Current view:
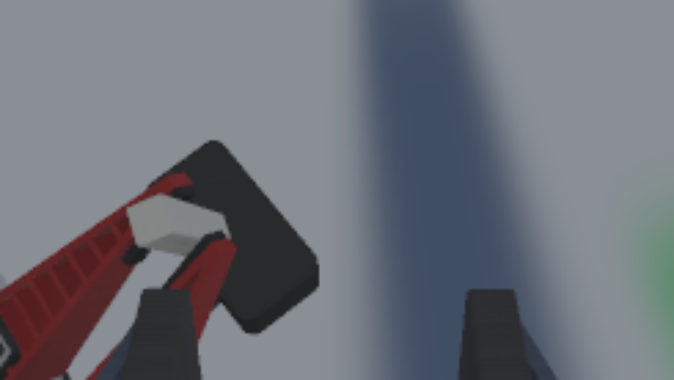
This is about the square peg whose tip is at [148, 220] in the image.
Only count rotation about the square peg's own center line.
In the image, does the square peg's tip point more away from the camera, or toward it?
Toward

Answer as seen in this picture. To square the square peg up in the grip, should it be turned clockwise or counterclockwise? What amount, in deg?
Counterclockwise, 17.0°
